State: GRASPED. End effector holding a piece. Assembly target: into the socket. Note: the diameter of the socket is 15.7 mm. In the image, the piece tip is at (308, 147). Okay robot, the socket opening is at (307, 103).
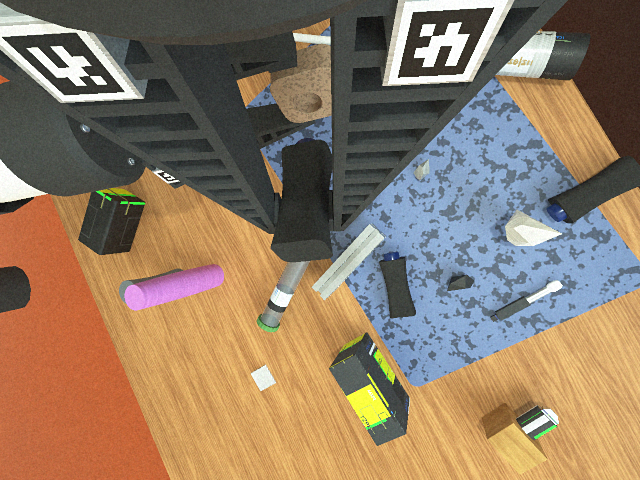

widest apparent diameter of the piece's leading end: 26 px
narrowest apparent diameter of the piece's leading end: 19 px
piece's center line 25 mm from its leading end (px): (306, 184)
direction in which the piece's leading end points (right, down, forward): [0.03, -0.89, 0.46]
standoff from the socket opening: 23.8 mm
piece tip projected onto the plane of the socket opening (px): (308, 112)
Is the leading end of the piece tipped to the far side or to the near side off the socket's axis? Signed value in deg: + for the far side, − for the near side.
8
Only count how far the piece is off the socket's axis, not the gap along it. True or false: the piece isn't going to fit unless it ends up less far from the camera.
True
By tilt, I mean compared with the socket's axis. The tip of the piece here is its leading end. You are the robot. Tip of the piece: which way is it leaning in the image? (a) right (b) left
a
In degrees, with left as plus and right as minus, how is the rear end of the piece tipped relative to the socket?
+3°
